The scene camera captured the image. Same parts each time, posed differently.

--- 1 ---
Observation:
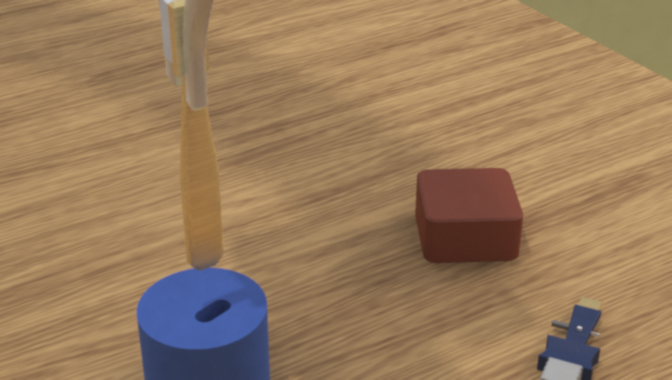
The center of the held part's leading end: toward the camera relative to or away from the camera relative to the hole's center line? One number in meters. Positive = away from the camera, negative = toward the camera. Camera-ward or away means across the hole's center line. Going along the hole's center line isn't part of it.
0.0022

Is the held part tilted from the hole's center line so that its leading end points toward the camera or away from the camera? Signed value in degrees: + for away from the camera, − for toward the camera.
0

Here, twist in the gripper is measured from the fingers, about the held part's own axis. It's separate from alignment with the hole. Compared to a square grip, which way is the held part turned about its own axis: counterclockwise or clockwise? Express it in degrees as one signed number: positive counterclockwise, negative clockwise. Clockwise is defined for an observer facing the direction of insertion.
7

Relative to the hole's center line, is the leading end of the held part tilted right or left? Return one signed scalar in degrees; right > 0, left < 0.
0

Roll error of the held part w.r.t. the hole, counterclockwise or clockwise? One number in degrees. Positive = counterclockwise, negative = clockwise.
-16

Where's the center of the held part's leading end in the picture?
[206, 265]

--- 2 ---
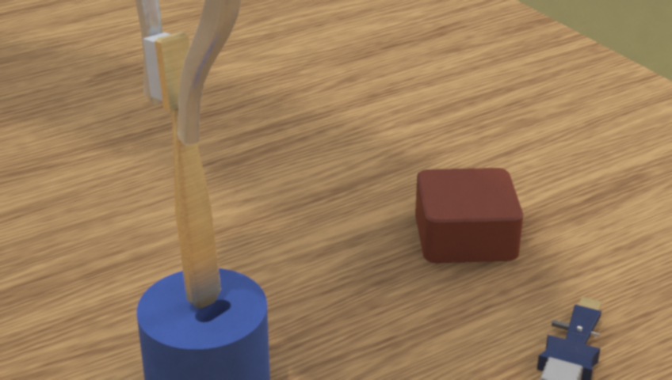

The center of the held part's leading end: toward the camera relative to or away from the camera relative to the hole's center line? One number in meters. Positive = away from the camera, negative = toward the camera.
0.0040

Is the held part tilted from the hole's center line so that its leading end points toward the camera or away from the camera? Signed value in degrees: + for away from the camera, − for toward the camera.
-9

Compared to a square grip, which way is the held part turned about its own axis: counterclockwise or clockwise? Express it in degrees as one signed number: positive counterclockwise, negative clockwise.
10

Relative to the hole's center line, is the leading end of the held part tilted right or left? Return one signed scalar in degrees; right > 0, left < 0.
2

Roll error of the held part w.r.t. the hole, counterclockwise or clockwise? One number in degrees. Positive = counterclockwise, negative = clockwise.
-6

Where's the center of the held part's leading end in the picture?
[205, 303]

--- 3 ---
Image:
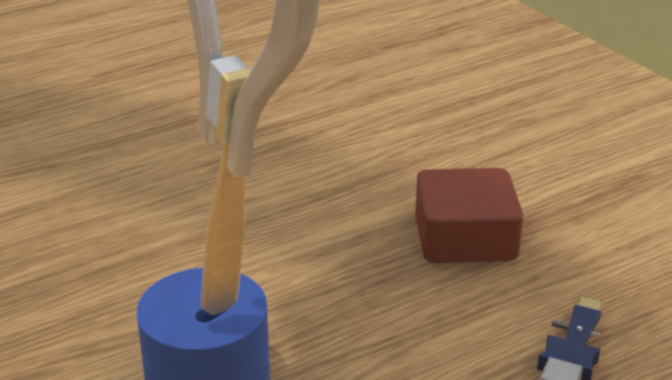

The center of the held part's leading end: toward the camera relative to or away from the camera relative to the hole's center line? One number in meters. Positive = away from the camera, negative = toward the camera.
-0.0085

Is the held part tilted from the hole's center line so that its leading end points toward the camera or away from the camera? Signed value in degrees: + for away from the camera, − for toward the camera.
8

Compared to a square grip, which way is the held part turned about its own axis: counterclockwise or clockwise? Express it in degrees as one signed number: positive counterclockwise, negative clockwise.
0

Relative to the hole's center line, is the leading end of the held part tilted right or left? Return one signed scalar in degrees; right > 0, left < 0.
-6

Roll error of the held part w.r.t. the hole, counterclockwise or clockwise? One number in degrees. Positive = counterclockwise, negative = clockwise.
-15

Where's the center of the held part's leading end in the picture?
[218, 309]

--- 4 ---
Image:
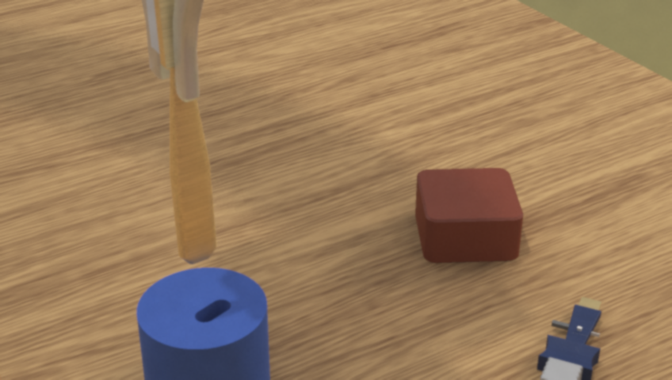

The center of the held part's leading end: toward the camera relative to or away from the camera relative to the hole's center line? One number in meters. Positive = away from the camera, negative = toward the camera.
-0.0034

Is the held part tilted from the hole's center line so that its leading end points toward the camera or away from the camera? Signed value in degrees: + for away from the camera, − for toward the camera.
1

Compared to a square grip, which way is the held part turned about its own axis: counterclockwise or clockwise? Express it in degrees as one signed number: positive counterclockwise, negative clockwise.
0

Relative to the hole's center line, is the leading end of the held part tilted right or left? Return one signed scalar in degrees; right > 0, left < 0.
1

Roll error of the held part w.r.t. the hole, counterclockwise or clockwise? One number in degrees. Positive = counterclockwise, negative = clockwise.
-16

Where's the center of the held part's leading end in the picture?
[198, 258]
